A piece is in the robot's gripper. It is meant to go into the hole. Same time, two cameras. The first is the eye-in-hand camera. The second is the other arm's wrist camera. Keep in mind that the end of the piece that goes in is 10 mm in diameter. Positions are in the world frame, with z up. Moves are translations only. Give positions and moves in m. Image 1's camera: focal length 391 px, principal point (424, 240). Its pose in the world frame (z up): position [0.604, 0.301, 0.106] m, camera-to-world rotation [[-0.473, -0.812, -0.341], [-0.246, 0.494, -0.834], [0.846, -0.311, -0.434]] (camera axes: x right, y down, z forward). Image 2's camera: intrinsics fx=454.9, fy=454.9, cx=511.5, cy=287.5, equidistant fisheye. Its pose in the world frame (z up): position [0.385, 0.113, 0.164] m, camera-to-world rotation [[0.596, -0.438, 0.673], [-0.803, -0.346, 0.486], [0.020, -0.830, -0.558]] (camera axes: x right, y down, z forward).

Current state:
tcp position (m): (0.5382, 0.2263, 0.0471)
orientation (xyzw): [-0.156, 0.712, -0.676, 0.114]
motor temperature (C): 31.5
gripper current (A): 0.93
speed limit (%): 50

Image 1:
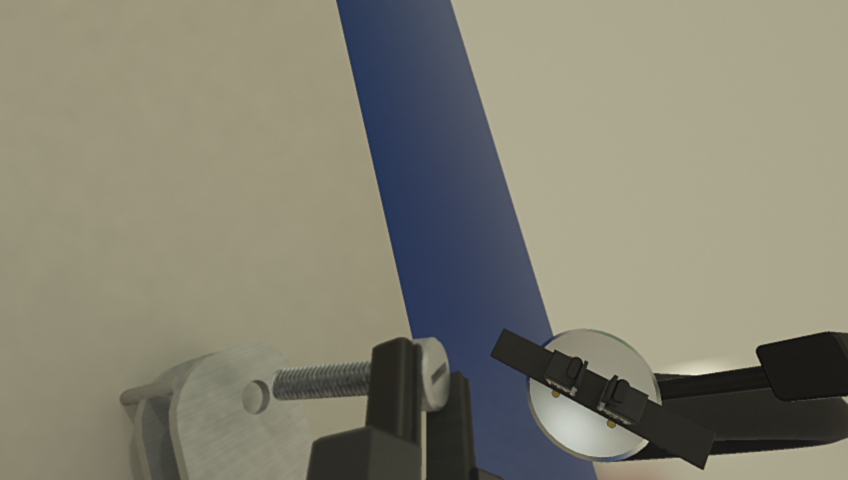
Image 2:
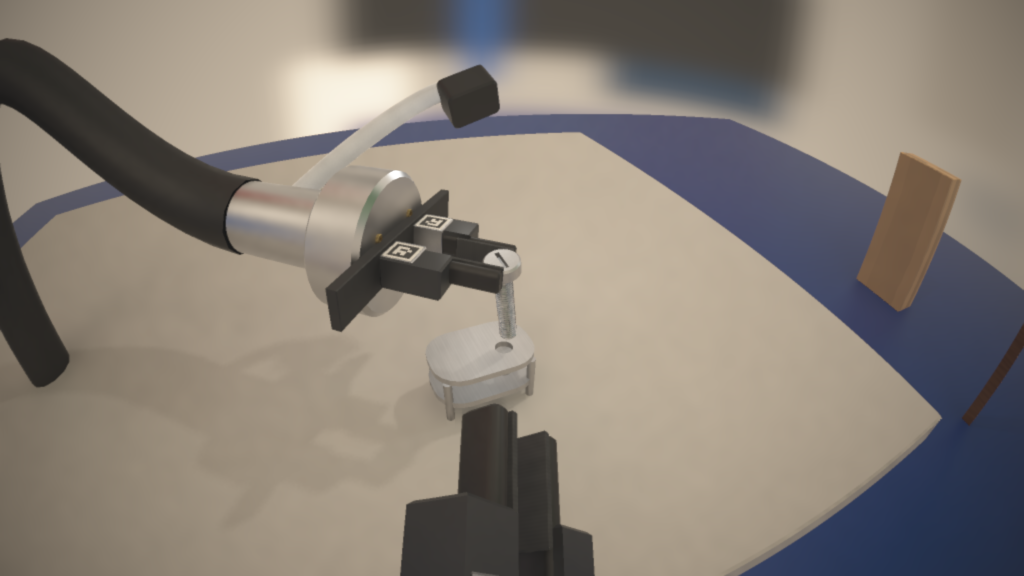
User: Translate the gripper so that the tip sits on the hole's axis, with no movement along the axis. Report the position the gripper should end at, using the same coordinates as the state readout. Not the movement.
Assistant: (0.5371, 0.2285, 0.0471)
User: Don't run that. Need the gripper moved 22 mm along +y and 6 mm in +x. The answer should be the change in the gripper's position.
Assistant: (0.0060, 0.0220, 0.0000)
